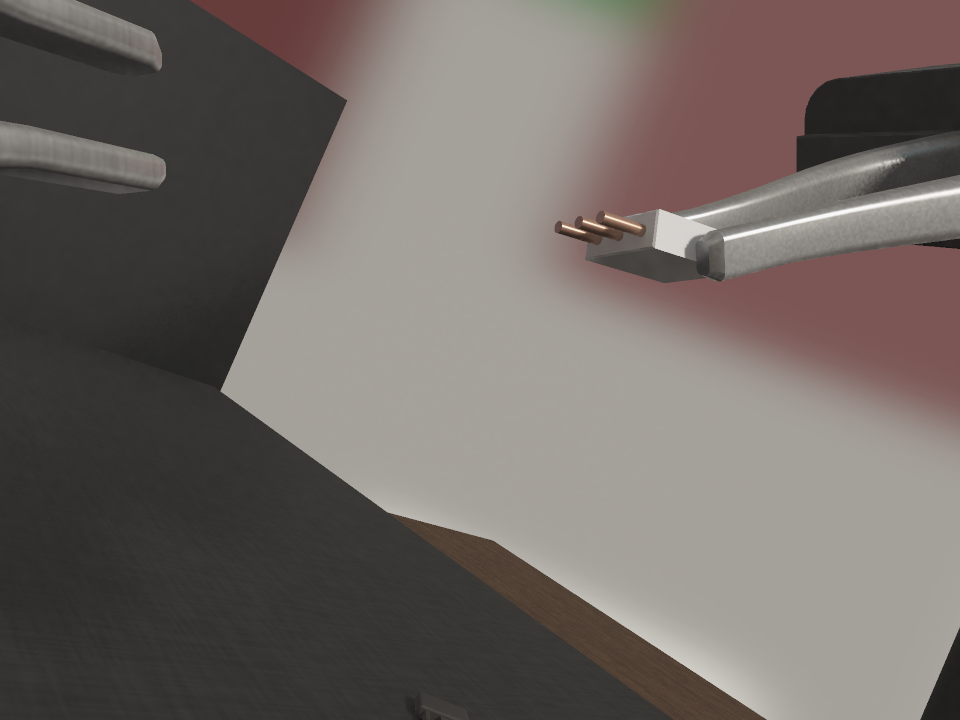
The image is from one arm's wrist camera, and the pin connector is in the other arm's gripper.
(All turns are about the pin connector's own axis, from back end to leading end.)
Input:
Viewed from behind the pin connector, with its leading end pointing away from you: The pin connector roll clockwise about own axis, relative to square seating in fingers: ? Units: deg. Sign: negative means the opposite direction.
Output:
12

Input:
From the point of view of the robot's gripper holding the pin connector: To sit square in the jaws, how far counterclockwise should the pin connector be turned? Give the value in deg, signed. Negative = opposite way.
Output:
12

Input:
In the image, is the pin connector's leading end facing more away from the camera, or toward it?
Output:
Toward

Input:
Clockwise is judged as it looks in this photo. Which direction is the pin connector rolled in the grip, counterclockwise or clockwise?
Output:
Counterclockwise

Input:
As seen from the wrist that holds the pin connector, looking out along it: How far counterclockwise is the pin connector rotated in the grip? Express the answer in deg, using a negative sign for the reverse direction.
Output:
-12
